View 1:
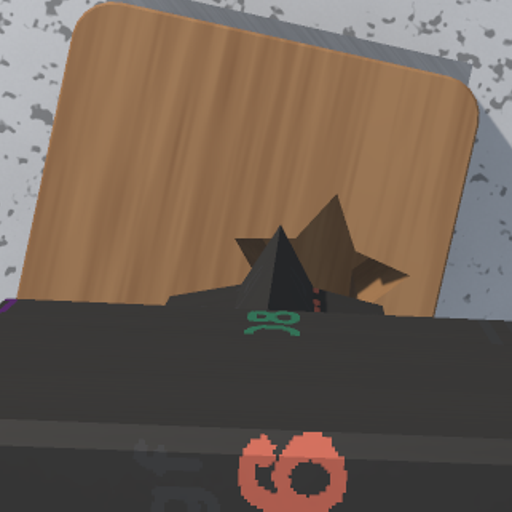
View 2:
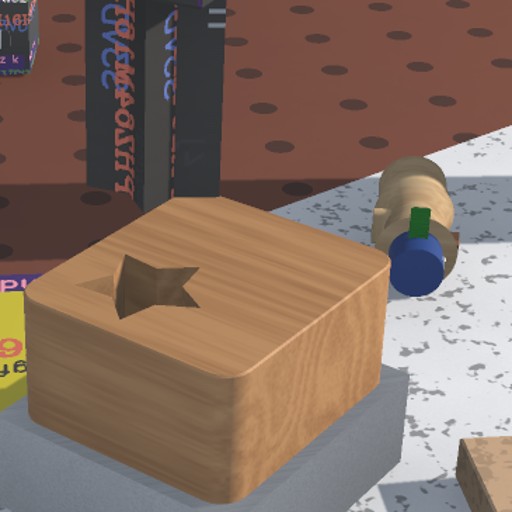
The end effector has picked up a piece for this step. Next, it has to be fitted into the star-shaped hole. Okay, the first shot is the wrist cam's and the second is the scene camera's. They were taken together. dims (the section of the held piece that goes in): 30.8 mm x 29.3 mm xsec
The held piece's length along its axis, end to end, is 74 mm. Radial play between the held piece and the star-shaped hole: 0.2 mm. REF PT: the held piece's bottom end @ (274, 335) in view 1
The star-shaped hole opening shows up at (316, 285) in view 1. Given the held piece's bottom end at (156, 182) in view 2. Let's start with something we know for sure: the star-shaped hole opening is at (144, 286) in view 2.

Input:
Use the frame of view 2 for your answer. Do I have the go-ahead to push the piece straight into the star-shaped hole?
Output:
Not yet. Twist the piece 10° clockwise, as seen from its tail end. Shift the piece 0.26 cm to the left and 0.58 cm nearer to the camera. Then push it straight in.
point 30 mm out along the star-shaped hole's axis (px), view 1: (319, 348)
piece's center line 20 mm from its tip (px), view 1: (268, 393)
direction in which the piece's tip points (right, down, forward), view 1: [-0.03, -0.04, 1.00]
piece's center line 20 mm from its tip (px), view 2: (157, 101)
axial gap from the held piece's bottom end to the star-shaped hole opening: 2.42 cm
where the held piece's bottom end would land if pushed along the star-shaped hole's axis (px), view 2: (155, 274)
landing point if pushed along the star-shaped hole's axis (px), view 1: (279, 285)
